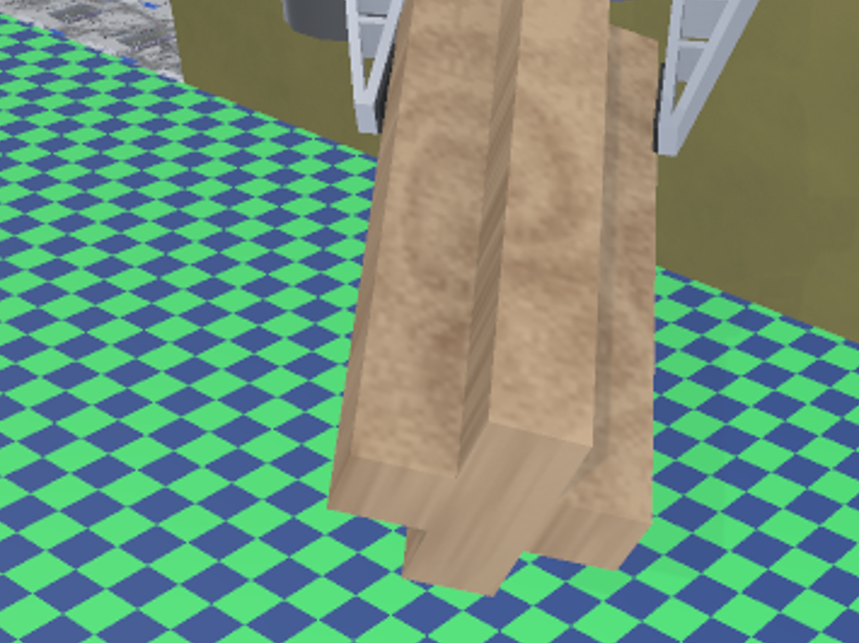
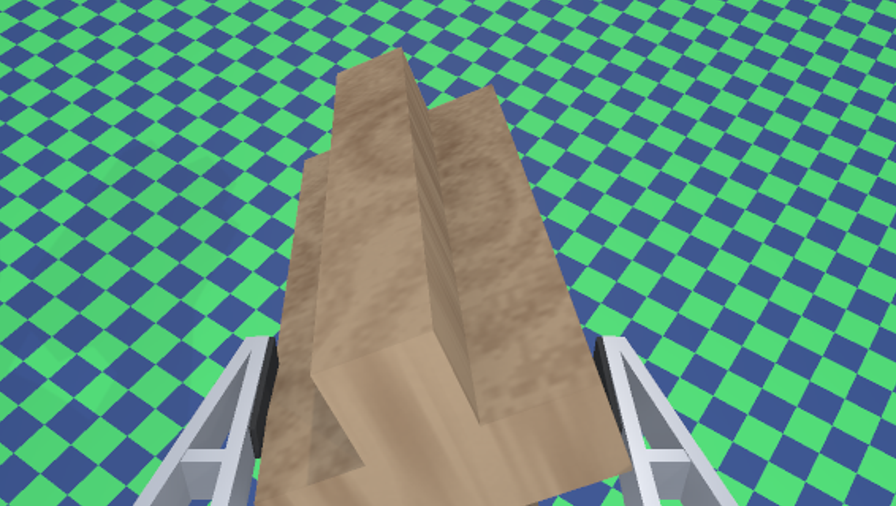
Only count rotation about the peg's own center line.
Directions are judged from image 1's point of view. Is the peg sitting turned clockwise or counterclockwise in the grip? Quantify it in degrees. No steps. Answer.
Clockwise, 22 deg
